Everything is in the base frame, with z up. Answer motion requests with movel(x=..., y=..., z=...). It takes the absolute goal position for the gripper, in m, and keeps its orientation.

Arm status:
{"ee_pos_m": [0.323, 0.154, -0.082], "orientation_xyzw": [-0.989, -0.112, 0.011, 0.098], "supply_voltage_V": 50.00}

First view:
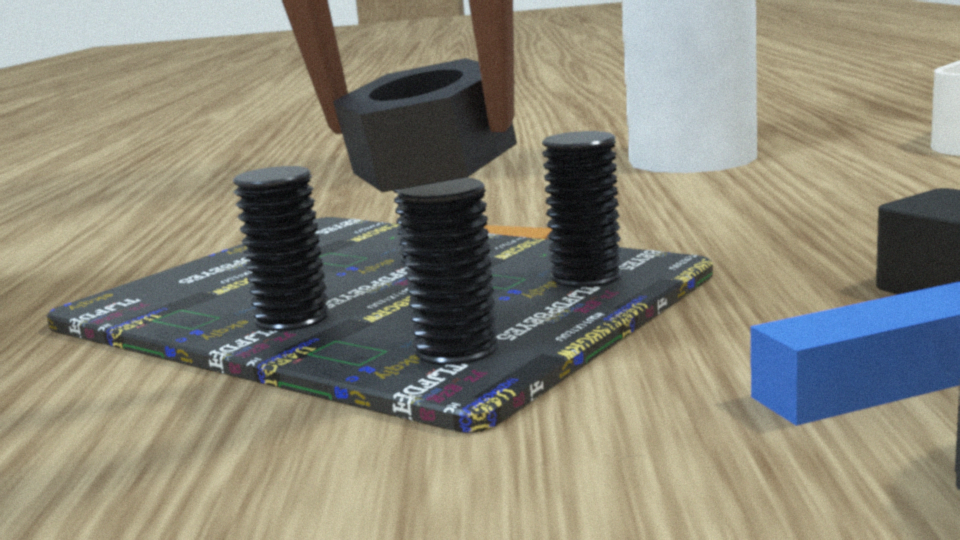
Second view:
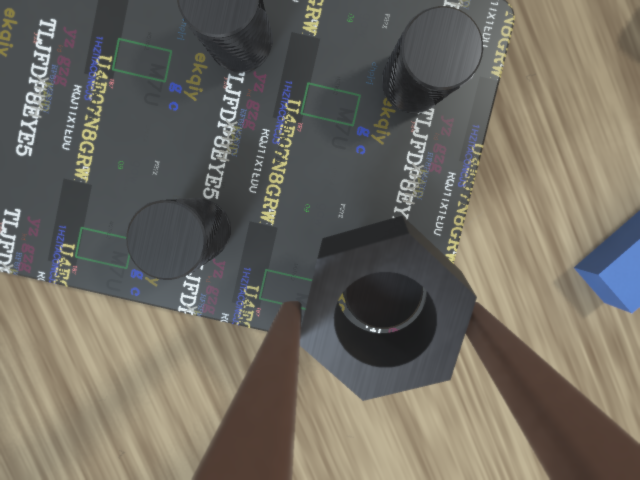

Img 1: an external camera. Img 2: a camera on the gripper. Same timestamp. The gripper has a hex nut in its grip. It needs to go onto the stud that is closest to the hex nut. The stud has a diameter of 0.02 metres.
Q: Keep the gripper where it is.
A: movel(x=0.323, y=0.154, z=-0.082)
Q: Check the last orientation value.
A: [-0.989, -0.112, 0.011, 0.098]
